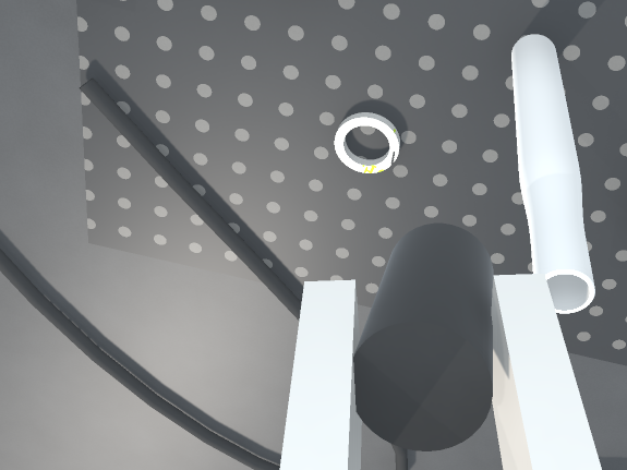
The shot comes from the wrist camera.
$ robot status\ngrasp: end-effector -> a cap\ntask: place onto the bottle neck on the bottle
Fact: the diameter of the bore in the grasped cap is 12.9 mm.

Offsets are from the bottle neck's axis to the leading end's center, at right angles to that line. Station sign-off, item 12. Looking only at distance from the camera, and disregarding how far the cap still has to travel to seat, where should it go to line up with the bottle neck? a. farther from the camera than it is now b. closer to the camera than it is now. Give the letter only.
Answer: a
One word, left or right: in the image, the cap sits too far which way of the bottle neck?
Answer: left
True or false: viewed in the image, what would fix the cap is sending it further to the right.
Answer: True
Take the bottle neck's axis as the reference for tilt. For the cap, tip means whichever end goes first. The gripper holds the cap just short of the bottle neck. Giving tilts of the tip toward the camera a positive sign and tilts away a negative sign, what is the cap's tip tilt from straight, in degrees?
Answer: -17°
